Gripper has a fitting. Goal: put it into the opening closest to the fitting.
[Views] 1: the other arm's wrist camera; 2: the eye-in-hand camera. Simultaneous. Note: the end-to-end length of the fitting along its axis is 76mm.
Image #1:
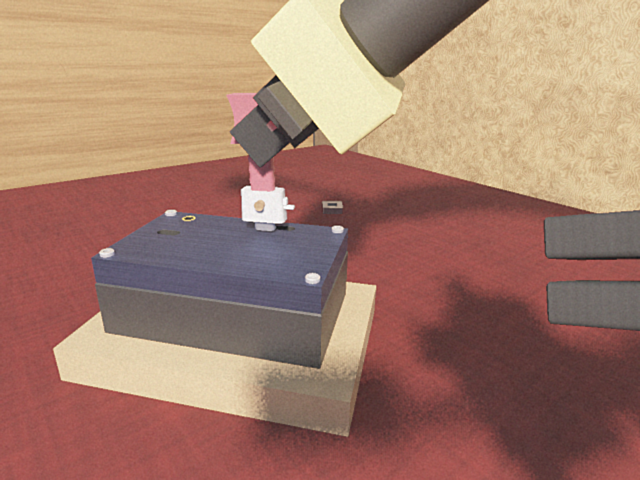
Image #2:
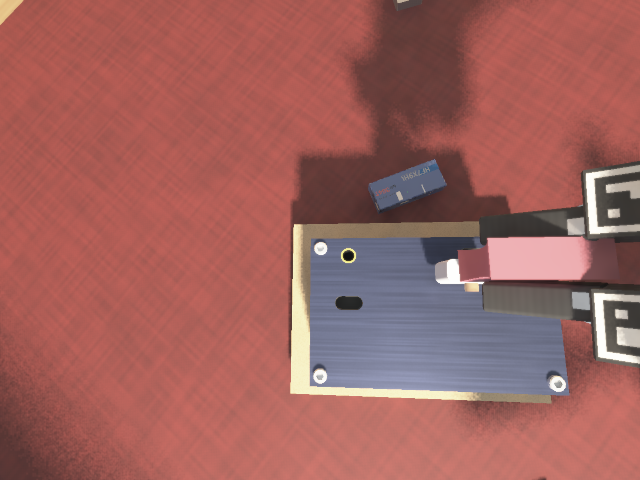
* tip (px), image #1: (265, 228)
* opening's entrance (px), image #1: (283, 228)
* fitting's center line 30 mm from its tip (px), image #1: (262, 179)
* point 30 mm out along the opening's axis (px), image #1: (283, 179)
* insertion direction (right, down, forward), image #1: [-0.01, 0.92, 0.39]
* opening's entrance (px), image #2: (473, 255)
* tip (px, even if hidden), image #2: (458, 273)
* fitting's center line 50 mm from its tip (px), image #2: (505, 265)
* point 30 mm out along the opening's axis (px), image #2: (501, 246)
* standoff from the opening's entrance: 2.1 mm
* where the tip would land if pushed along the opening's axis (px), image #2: (456, 273)
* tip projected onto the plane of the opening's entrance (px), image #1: (265, 232)

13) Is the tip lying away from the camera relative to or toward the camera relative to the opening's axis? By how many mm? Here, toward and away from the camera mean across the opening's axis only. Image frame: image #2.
toward, 10.4 mm

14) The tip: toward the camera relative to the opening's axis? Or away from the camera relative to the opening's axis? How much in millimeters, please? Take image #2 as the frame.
toward, 10.4 mm

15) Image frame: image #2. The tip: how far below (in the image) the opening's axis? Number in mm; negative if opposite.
7.2

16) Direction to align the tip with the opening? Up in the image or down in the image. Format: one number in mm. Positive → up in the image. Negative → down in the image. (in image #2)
7.2

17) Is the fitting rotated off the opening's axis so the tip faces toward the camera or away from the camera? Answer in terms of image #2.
away

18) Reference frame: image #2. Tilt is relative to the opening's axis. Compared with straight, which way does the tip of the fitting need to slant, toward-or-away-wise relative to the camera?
Toward the camera

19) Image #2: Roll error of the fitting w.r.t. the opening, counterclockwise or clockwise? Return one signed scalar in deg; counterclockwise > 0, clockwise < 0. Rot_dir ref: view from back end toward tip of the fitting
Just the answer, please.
0
